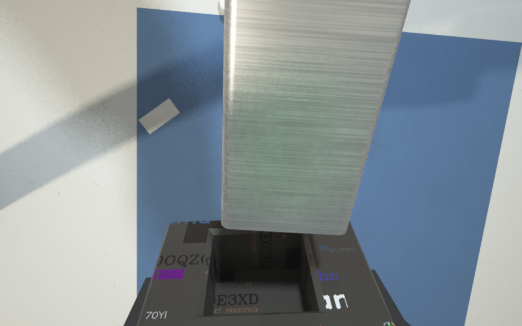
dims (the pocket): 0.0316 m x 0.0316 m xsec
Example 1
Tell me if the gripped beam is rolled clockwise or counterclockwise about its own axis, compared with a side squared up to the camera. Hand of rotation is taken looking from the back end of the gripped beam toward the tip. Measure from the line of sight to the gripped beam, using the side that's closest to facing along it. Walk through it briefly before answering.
Across its tip, its midline runs from (225, 190) to (335, 196)
Square to the camera, that would run from (226, 185) to (336, 201)
So it's rolled about 8° counterclockwise
Answer: Counterclockwise
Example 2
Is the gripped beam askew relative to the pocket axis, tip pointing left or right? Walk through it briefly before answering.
Tip at (280, 193)
30 mm back along its center line: (294, 86)
If it were straight, that would be at (282, 85)
The difference has a component of 11.6 px right
At about 4.43 px/mm, that's 11.6 / 4.43 = 2.6 mm
Its back end leans asin(2.6 / 30) = 5° that way, so its tip points left
Answer: Left
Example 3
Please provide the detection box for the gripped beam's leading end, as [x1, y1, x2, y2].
[220, 161, 348, 235]
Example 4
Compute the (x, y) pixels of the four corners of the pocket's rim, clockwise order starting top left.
(212, 231), (301, 228), (319, 307), (202, 311)
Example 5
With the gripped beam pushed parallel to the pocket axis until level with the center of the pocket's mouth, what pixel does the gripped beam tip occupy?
(279, 263)
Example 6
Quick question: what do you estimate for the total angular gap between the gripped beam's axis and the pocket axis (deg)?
5
